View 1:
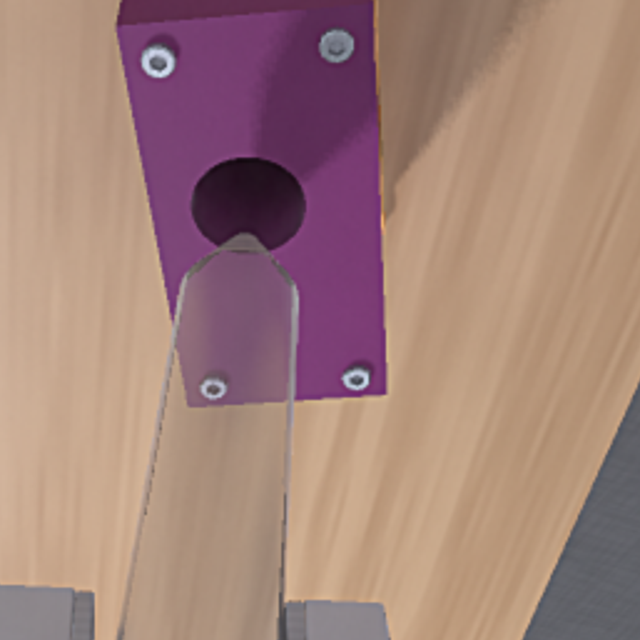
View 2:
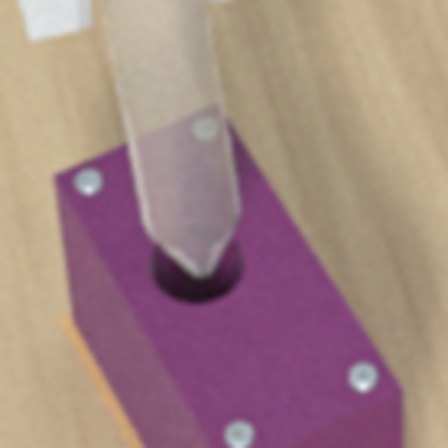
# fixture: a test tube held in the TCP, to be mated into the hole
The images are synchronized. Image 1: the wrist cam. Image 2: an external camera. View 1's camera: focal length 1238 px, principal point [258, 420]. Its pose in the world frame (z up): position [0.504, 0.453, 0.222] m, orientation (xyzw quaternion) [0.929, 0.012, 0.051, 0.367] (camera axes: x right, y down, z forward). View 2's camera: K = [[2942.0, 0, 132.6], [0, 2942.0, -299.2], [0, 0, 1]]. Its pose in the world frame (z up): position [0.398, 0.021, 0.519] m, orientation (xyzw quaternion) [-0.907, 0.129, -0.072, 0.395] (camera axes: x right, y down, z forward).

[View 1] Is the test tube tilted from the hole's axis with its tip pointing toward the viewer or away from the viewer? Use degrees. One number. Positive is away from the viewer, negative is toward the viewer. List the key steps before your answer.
If it were straight, the test tube would be seen about 36° from end-on
It's seen about 31° from end-on
Its rear end leans 36 - 31 = 5° toward the viewer, so its tip points away from the viewer
Answer: 5

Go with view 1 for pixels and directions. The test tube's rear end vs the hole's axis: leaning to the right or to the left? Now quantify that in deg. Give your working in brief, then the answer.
Tip at [245, 245]
50 mm back along its center line: [222, 446]
If it were straight, that would be at [236, 472]
The difference has a component of 15.3 px to the left
At about 7.7 px/mm, that's 15.3 / 7.7 = 2.0 mm
Its rear end leans asin(2.0 / 50) = 2° that way, so its tip points to the right
Answer: Left, 2°

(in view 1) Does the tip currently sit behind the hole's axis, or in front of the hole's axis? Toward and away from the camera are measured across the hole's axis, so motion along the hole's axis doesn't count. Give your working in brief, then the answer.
View 1: tip at [245, 245], hole at [248, 207]
View 2: tip at [201, 266], hole at [197, 263]
Let g be the gap along the axis, d the offset away from view 1's camera, and s the offset to the right in view 1
s ≈ -0.3 mm
In view 1 it looks 6.0 mm out along the axis: 0.56 g + 0.83 d = 6.0
In view 2 it looks -0.6 mm out along the axis: 0.56 g - 0.8 d + 0.22 s = -0.6
Solving: g = 4.8 mm, d = 4.0 mm
Answer: Behind
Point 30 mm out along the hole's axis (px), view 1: [244, 326]
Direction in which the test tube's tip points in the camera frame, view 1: [0.05, -0.63, 0.78]
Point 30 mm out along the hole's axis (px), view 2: [189, 172]
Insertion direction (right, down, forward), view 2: [0.06, 0.70, 0.71]
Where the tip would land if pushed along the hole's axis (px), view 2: [202, 280]
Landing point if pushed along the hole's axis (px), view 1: [245, 227]
